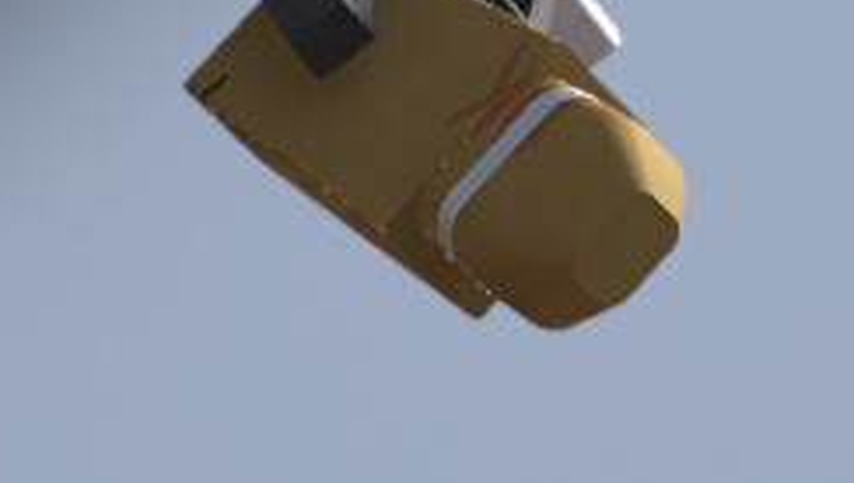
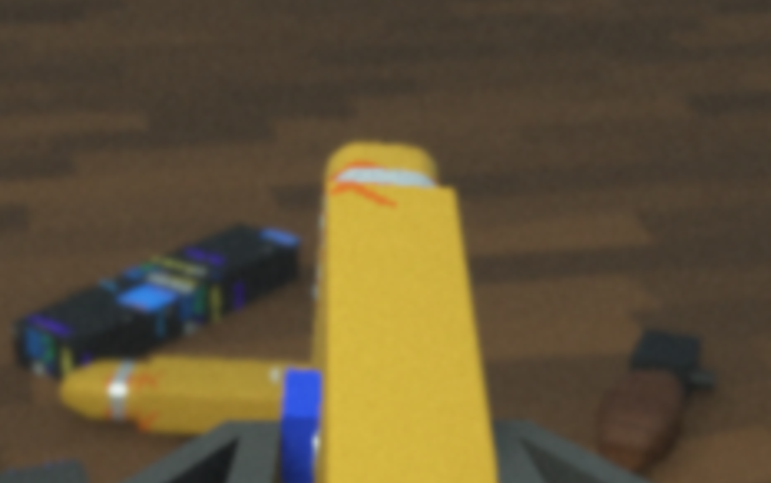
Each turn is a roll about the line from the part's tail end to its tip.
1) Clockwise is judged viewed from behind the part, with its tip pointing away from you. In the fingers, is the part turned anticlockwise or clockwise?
Clockwise
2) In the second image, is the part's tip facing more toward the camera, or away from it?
Away
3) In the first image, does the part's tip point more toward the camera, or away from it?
Toward
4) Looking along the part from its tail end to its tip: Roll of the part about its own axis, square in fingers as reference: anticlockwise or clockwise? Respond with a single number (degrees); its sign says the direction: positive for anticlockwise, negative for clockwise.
-5
